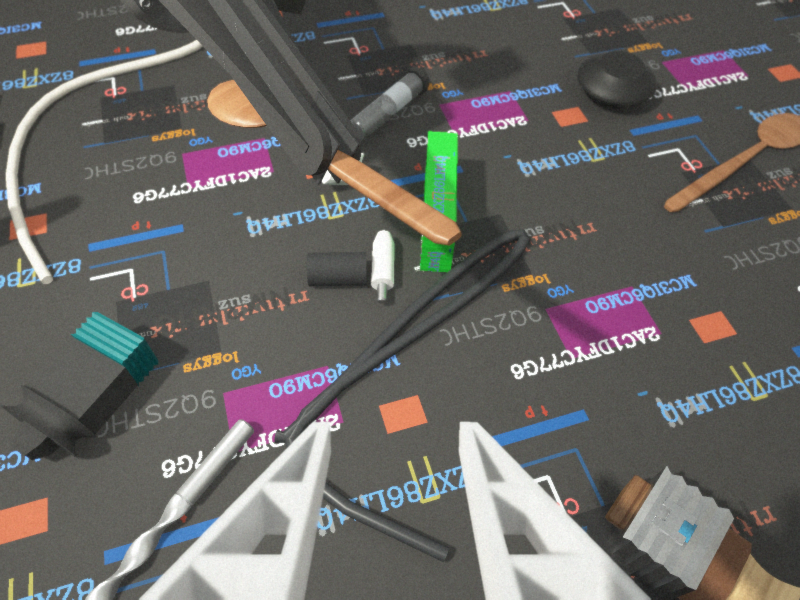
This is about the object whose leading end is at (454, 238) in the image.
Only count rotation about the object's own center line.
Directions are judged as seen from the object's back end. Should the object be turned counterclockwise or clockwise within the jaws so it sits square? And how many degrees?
28° counterclockwise
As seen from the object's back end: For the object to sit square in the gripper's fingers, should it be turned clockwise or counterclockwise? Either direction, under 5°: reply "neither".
Counterclockwise
